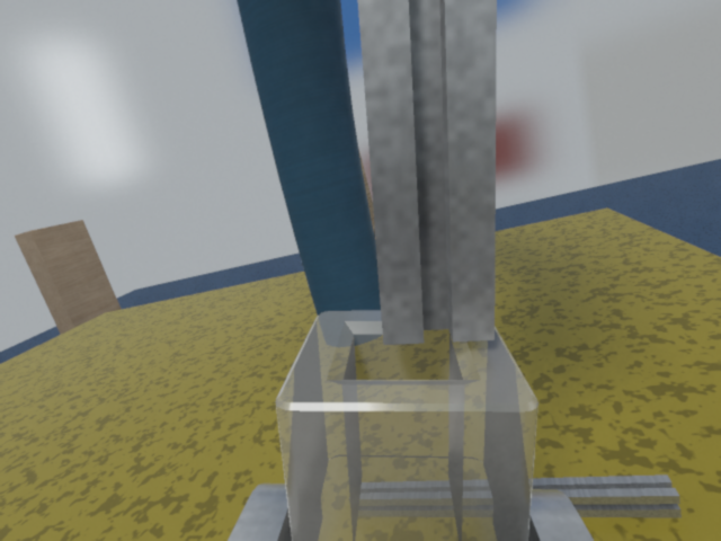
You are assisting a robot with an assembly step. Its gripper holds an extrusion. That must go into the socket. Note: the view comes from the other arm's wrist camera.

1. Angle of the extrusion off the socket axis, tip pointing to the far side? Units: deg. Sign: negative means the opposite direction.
+0.7
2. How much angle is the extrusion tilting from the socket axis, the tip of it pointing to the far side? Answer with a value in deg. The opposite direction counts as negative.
+0.7
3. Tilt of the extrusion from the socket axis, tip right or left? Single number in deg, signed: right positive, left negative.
+1.8
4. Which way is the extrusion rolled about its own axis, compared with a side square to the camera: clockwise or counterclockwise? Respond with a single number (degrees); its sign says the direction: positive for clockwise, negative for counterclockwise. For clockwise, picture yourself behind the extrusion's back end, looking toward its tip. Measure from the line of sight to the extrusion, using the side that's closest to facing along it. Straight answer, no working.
-4.9
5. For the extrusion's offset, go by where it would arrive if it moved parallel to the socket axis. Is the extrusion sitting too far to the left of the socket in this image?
No
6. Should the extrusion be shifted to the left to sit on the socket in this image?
Yes
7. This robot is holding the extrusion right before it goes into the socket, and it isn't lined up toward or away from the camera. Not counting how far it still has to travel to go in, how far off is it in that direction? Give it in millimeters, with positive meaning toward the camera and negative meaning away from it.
-3.1 mm
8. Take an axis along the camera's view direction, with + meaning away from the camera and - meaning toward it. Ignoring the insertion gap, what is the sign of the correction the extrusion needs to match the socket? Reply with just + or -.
-
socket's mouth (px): (401, 345)
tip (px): (432, 320)
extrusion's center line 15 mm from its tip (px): (427, 170)
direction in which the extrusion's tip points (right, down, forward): [0.08, 0.96, 0.27]
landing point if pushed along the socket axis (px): (432, 332)
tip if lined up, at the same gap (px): (401, 333)
